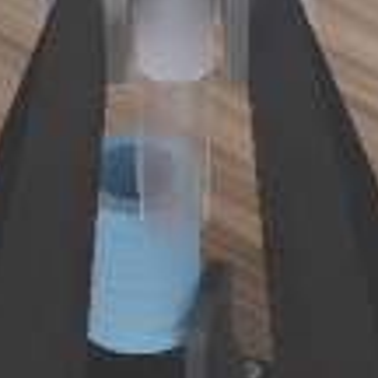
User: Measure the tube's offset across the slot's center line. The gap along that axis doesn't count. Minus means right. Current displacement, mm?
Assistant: -5.7 mm
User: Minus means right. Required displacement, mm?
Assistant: 5.7 mm
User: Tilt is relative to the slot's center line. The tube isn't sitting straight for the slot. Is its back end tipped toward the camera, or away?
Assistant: Toward
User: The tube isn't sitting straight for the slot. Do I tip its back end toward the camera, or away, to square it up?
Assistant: Away
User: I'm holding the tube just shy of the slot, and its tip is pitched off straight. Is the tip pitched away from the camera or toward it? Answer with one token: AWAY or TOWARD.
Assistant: AWAY
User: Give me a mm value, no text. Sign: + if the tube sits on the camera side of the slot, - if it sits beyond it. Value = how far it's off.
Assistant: 12.3
